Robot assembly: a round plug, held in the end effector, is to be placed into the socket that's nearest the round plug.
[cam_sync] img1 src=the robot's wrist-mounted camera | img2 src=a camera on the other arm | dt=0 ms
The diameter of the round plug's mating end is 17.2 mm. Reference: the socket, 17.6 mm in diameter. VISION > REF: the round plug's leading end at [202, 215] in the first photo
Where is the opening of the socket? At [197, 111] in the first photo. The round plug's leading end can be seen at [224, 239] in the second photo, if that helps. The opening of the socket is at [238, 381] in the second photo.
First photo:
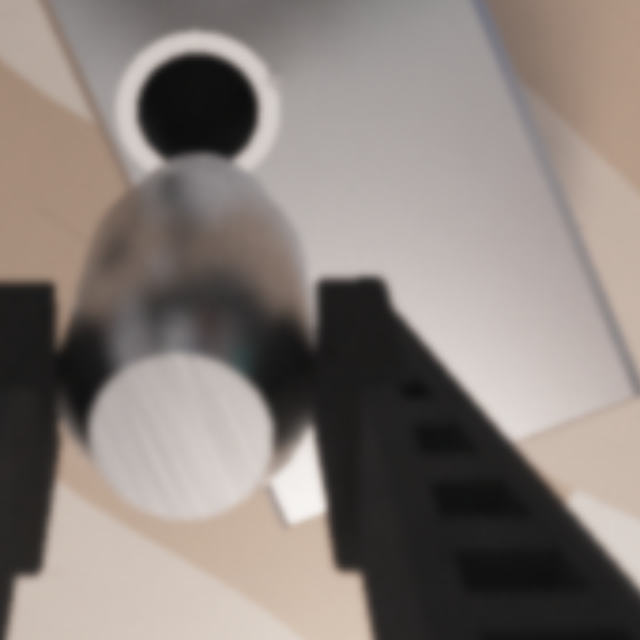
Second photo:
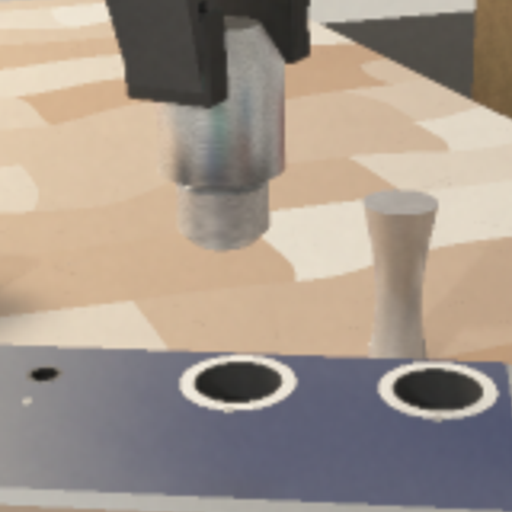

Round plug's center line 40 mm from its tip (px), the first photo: [181, 429]
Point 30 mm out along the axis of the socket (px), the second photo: [234, 239]
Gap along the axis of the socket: 30.1 mm
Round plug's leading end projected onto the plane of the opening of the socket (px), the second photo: [228, 383]
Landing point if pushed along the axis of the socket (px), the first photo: [207, 120]

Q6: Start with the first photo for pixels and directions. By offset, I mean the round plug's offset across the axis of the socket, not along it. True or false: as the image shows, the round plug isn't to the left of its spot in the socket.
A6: True

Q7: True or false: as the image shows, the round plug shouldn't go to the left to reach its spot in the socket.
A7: False

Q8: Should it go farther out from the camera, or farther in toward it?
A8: Farther in toward the camera, 1.3 mm.
